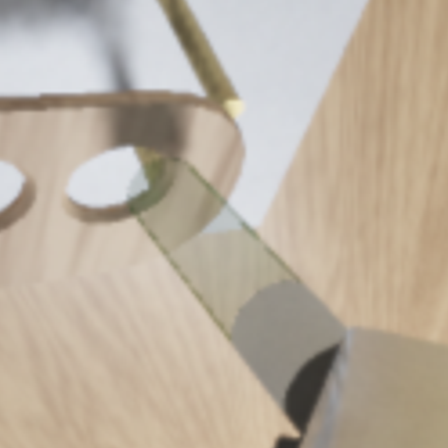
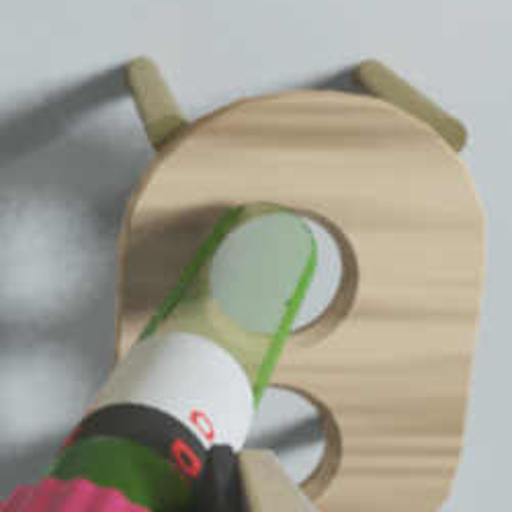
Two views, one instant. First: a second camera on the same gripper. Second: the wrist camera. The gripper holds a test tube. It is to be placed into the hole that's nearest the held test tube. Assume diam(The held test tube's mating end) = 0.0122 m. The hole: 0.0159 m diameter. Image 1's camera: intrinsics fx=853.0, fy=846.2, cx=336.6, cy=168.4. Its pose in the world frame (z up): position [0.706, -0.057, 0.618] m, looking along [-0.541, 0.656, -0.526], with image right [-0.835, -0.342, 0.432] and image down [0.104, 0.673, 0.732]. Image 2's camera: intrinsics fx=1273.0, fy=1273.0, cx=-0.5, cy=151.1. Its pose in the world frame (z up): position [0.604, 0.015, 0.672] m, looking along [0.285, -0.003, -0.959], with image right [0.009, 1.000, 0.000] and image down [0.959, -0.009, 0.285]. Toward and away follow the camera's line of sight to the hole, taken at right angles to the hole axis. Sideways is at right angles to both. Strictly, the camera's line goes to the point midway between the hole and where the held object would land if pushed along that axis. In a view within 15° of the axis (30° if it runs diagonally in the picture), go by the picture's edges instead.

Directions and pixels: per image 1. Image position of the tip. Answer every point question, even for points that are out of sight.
(161, 188)

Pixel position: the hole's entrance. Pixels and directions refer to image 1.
(119, 187)

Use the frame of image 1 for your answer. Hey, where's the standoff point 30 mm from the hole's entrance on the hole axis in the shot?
(182, 342)

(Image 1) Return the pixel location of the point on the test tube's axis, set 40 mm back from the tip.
(281, 329)

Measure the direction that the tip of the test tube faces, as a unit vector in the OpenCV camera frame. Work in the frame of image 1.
[-0.53, -0.43, 0.73]

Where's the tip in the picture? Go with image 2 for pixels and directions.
(264, 249)

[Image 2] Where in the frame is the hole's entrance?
(279, 281)

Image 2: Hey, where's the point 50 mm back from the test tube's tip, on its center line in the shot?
(145, 465)

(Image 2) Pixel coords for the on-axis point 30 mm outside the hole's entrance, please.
(346, 403)

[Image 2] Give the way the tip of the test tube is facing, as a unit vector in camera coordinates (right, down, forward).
[0.37, -0.27, 0.89]

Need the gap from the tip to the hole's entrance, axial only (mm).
3.5 mm

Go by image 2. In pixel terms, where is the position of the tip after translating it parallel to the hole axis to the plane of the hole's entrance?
(258, 239)

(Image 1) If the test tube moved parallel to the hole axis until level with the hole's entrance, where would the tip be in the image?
(154, 172)

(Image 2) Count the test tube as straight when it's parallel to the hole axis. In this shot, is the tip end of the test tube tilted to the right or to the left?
It's tilted to the right.

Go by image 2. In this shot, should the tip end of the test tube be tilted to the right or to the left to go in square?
It should be tilted to the left.

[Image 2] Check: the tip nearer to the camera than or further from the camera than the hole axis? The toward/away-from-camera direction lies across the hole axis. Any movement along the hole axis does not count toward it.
Nearer

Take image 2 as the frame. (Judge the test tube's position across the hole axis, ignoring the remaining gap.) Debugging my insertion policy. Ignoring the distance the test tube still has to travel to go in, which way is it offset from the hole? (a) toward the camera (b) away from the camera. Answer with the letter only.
a

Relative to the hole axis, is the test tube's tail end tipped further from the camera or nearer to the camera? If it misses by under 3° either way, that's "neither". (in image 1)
Nearer
